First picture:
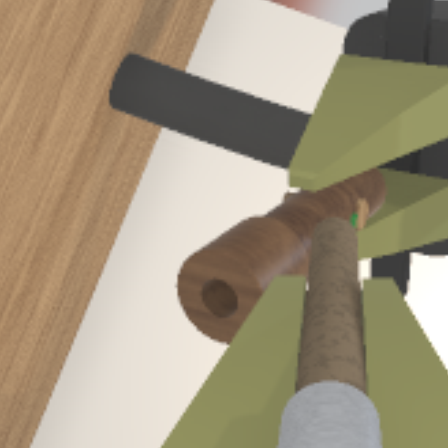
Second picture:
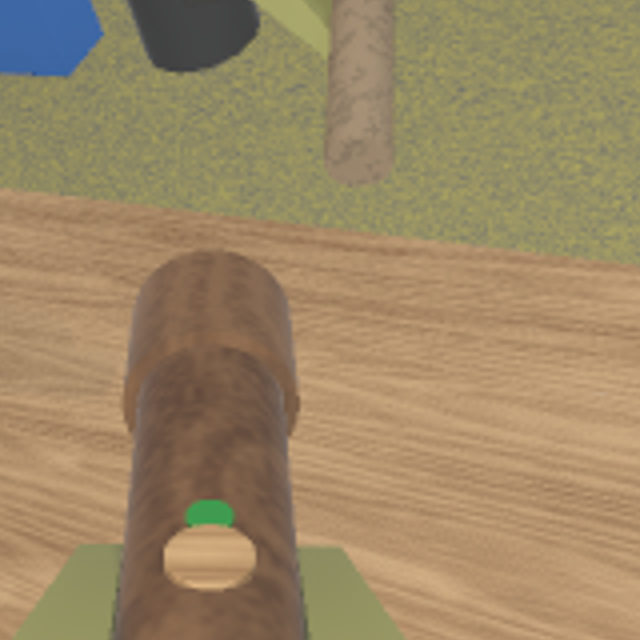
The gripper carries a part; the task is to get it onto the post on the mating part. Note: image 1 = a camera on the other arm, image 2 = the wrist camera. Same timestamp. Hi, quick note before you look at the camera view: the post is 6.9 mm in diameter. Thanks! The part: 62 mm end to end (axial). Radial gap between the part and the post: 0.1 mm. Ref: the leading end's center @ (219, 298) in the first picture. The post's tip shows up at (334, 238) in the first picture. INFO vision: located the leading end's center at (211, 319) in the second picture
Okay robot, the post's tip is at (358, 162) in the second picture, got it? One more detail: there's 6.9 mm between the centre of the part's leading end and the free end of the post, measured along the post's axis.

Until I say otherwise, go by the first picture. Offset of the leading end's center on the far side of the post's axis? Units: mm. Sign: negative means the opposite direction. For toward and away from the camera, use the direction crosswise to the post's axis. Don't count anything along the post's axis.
17
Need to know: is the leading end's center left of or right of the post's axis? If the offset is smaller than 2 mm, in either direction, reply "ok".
left
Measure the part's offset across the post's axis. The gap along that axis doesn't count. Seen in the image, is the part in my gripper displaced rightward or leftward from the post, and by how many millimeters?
Leftward, 16 mm
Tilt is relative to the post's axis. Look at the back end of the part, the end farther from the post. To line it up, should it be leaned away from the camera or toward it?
Away
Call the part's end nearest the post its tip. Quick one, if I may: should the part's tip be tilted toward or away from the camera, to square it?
Toward
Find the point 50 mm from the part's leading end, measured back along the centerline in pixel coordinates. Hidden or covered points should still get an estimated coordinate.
(336, 203)
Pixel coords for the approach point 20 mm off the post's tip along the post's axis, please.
(335, 201)
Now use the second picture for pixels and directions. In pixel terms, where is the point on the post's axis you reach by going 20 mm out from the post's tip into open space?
(354, 322)
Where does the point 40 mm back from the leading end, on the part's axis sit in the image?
(209, 568)
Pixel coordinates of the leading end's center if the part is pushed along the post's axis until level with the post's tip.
(216, 271)
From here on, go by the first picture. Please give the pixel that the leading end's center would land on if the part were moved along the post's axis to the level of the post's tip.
(212, 315)
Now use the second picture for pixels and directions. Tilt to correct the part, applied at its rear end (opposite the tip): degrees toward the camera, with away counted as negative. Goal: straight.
-23°
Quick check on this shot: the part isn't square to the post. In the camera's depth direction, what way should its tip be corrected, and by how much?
Toward the camera, 23°
